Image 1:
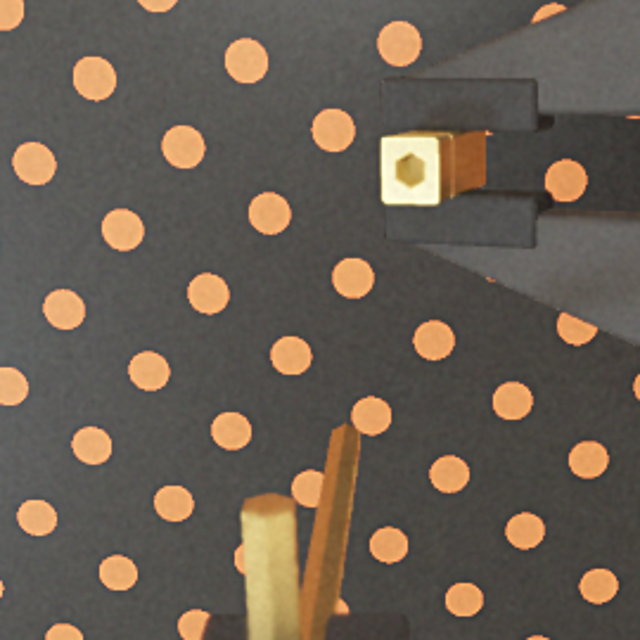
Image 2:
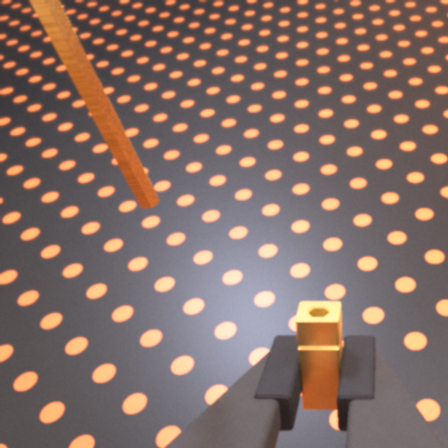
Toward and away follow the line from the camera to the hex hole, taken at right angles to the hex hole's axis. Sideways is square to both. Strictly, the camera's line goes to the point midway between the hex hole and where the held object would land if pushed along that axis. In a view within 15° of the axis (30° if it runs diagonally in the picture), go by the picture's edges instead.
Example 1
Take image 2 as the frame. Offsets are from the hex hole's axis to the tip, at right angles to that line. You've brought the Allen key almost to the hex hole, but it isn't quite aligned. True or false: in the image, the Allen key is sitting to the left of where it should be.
True
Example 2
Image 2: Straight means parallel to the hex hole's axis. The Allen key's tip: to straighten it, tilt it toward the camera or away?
Toward, by 16°.
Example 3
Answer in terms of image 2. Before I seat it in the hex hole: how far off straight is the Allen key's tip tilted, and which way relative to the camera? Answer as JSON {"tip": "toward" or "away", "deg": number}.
{"tip": "away", "deg": 16}
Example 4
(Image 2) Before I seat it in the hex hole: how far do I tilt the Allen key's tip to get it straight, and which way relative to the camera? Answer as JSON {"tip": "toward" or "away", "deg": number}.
{"tip": "toward", "deg": 16}
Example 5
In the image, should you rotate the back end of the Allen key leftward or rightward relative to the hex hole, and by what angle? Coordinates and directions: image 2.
Rightward, 11°
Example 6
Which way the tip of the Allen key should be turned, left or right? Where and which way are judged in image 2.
It should be turned to the left.
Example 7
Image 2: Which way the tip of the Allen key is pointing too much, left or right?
It points too much to the right.
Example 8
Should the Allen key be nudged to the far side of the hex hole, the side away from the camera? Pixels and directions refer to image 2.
No
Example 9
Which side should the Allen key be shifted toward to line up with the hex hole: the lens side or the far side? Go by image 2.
the lens side
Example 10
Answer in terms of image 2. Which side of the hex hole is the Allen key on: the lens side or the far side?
the far side
